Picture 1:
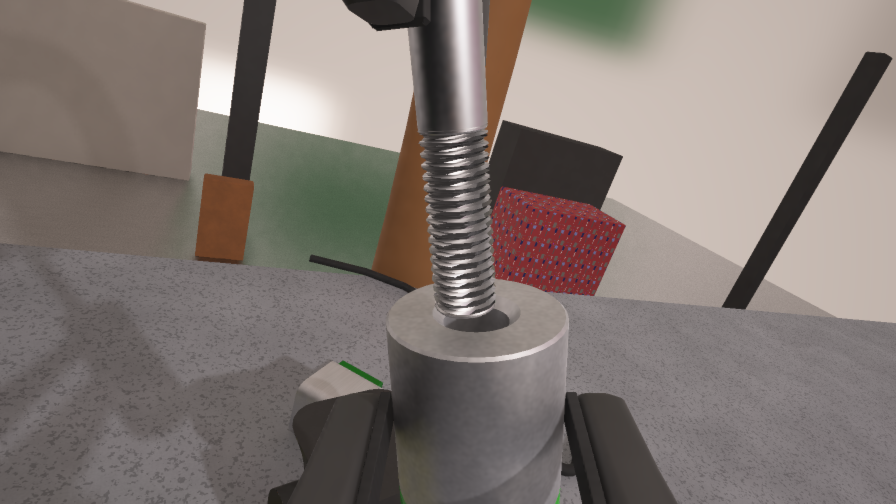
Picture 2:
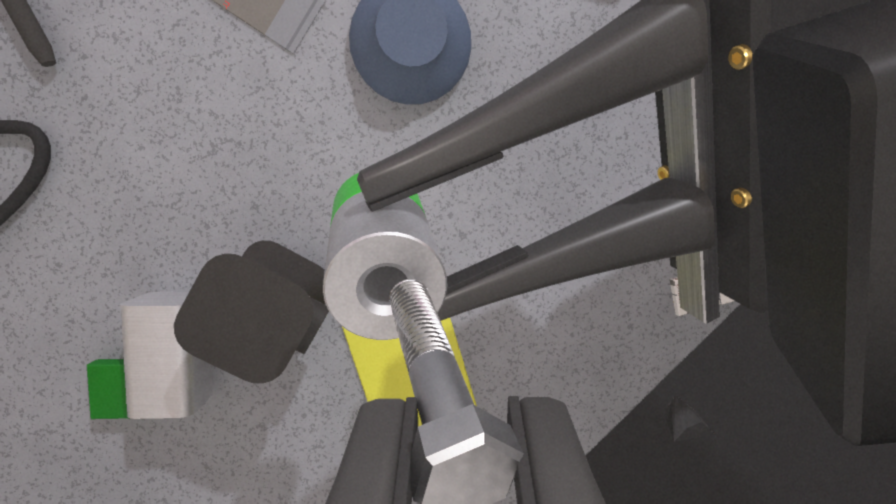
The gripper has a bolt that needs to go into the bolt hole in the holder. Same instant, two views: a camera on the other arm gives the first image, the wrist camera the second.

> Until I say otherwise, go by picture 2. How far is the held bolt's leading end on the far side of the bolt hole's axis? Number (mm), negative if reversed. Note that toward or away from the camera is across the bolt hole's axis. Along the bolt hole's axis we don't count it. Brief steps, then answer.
Picture 2: tip at x=408, y=295, bolt hole at x=386, y=289
Picture 1: tip at x=465, y=304, bolt hole at x=476, y=311
Let g be the gap along the axis, d the offset away from picture 2's camera, and s the offset to the right in picture 2
s ≈ 4.1 mm
In picture 2 it looks 1.7 mm out along the axis: 0.5 g + 0.87 d - 0.04 s = 1.7
In picture 1 it looks 0.8 mm out along the axis: 0.9 g + 0.09 d - 0.43 s = 0.8
Solving: g = 2.8 mm, d = 0.5 mm
=> +0.5
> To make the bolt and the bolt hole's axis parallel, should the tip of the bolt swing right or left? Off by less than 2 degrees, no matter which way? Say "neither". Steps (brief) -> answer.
Tip at x=408, y=295
30 mm back along its center line: x=444, y=404
If it were straight, that would be at x=429, y=403
The difference has a component of 15.1 px right
At about 7.05 px/mm, that's 15.1 / 7.05 = 2.1 mm
Its back end leans asin(2.1 / 30) = 4° that way, so its tip points left
=> right
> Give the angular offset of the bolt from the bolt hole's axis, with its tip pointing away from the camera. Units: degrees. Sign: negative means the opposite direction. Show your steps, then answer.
Tip at x=408, y=295
30 mm back along its center line: x=444, y=404
If it were straight, that would be at x=429, y=403
The difference has a component of 4.4 px farther from the camera
At about 5.33 px/mm, that's 4.4 / 5.33 = 0.8 mm
Its back end leans asin(0.8 / 30) = 2° that way, so its tip points closer to the camera
=> -2
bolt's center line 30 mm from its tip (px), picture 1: x=447, y=51
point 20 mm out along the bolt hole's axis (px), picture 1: x=473, y=165
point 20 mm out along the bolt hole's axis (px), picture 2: x=393, y=350
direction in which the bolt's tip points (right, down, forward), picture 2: [-0.24, -0.44, 0.87]
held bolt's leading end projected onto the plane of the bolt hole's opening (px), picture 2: x=407, y=288
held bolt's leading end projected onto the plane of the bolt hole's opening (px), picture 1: x=466, y=324
